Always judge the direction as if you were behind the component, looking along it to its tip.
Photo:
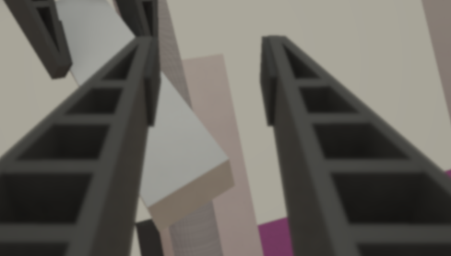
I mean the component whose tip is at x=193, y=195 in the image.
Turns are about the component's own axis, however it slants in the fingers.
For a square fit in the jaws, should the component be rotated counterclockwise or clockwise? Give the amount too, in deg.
25.4° counterclockwise

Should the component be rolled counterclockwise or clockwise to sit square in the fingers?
Counterclockwise
